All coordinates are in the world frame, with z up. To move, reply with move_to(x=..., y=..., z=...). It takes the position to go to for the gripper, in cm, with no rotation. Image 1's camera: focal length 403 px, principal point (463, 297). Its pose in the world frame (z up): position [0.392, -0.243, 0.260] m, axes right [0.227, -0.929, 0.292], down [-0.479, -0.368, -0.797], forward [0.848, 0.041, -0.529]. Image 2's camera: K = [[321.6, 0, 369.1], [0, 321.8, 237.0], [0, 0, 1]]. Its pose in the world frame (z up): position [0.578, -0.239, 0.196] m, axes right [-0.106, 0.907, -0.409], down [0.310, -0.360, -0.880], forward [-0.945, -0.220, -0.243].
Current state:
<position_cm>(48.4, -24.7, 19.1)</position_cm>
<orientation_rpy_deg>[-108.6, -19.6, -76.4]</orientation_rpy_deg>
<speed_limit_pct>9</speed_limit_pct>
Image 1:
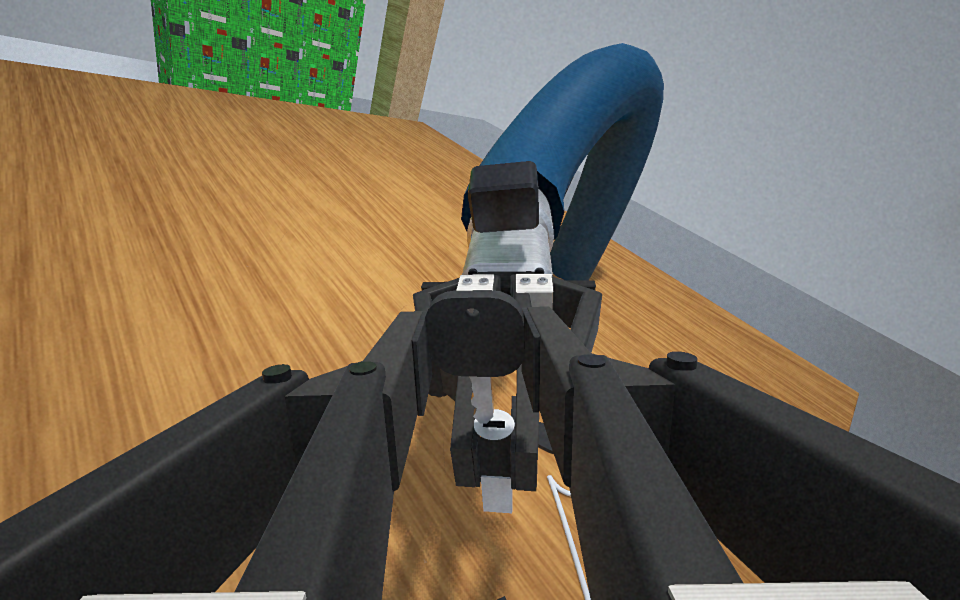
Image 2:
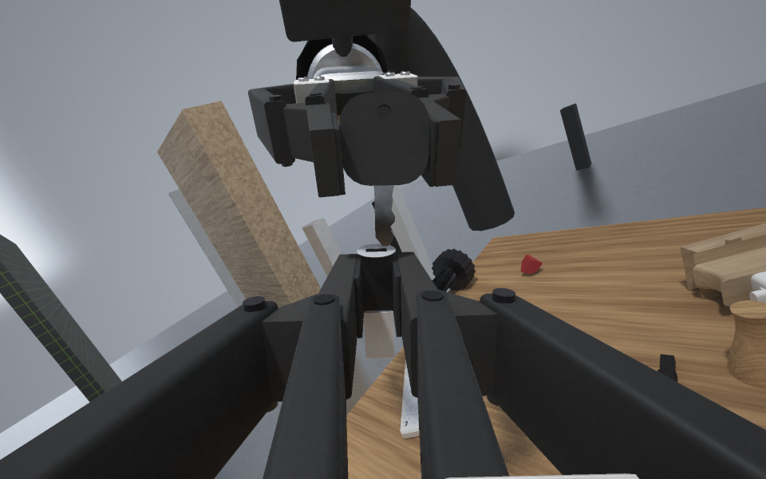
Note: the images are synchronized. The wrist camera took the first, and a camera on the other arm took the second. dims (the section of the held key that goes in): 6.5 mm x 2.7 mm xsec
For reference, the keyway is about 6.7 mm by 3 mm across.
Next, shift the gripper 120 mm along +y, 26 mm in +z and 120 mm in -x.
move_to(x=36.4, y=-12.7, z=21.7)
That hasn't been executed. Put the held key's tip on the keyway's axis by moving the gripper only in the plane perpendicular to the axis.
move_to(x=48.5, y=-25.0, z=19.2)
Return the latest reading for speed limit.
9%
